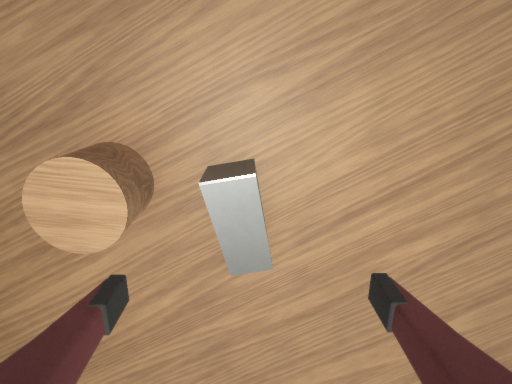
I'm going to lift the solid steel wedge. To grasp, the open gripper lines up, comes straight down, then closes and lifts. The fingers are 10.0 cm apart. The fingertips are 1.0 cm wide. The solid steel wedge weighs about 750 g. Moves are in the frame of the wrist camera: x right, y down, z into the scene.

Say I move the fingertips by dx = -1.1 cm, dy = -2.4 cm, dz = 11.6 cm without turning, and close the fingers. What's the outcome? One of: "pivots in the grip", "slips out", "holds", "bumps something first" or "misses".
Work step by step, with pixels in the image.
Open fingertips: [174, 211] and [302, 211]
Their height above the table: 1.5 cm
Way in: clear.
The fingers overlap it by 2.0 cm from their tips.
Width at the pads: 3.9 cm
Once gripped, the pads press on it about 10° from head-on.
Weight: about 750 g
Center of mass: [238, 210], 0.1 cm horizontally from the middle of where it's gripped
The pads can hold that.
Answer: holds
